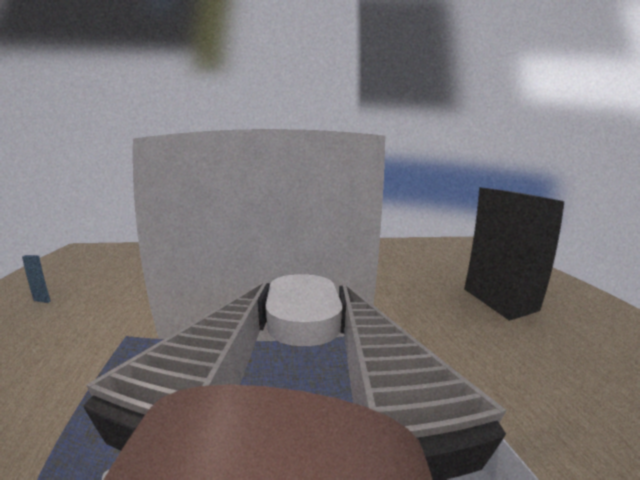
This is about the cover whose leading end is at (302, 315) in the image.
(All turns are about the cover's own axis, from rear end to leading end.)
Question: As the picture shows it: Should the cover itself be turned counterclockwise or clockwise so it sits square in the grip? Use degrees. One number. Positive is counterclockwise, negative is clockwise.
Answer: -6
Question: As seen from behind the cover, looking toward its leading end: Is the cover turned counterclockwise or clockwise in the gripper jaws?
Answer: Counterclockwise
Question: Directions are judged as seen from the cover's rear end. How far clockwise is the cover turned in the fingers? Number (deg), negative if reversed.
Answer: -6
